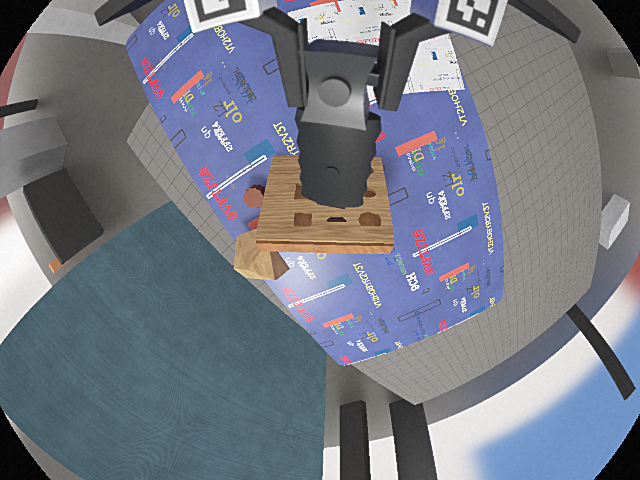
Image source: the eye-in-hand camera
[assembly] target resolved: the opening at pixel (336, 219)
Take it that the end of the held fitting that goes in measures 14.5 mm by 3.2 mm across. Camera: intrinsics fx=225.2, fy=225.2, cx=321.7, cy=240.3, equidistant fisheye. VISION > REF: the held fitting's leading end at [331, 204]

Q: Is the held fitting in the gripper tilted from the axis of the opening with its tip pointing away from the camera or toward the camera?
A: Toward
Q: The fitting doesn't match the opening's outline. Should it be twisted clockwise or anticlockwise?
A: anticlockwise
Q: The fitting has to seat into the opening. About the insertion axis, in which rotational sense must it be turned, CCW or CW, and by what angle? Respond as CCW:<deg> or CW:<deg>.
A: CCW:10.9
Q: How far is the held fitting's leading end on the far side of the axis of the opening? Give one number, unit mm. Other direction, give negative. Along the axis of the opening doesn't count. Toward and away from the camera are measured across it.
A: -30
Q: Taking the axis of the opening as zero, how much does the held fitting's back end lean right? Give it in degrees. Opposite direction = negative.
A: +1.5
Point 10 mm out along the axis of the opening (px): [337, 212]
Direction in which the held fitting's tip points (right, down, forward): [-0.02, 0.48, 0.88]
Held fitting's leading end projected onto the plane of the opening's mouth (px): [329, 253]
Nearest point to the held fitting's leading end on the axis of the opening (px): [340, 163]
